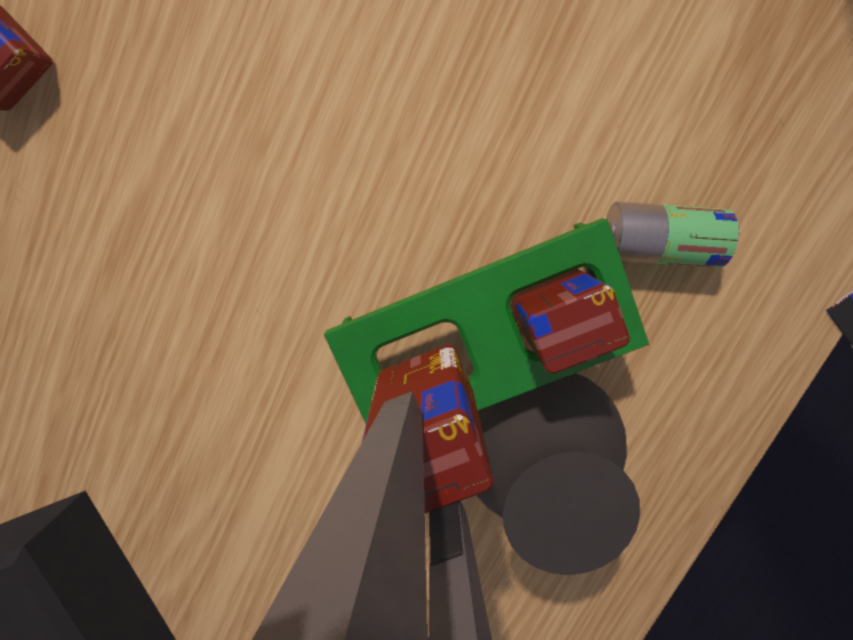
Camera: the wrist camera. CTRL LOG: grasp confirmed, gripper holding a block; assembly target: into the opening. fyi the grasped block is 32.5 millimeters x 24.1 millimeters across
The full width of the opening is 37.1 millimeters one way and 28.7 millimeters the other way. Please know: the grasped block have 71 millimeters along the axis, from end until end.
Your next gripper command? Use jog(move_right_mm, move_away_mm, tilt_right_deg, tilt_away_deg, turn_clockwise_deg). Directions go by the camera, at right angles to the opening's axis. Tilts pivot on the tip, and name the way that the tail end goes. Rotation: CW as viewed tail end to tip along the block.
jog(-0.3, -1.5, 0, 0, 0)
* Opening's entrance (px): [425, 366]
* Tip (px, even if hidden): [425, 384]
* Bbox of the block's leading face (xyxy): [378, 344, 472, 422]
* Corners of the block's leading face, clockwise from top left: [378, 373], [451, 344], [472, 394], [400, 422]
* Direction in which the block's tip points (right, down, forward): [0.00, -0.23, 0.97]
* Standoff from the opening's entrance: 17.3 mm
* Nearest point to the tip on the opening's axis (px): [425, 380]
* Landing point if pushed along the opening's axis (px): [425, 370]
